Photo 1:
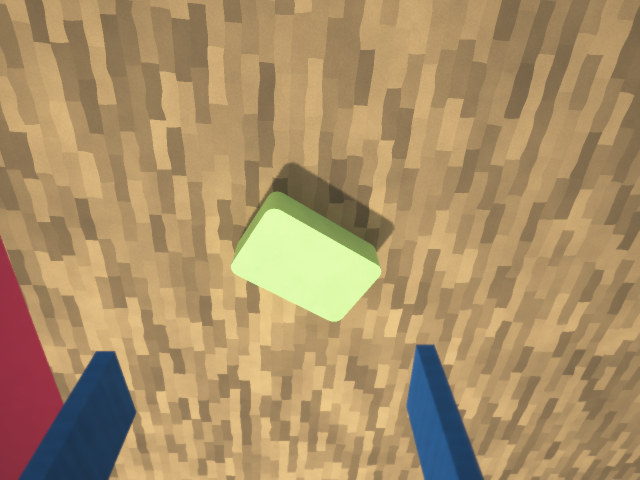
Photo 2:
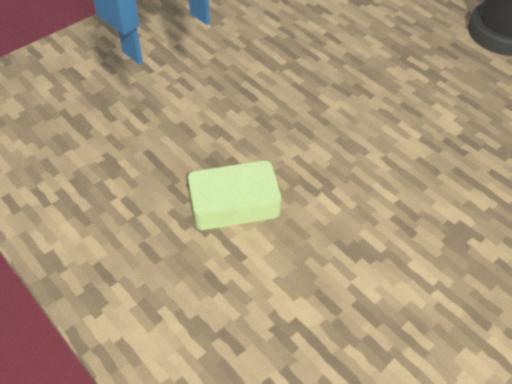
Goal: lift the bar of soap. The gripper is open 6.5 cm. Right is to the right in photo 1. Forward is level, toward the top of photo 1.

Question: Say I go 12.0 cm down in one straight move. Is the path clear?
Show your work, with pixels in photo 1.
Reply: Path of the gripper's tip: [270, 376] to [289, 180]
Height above the table: 16.0 cm to 3.9 cm
Nothing is in the way.
Answer: Yes
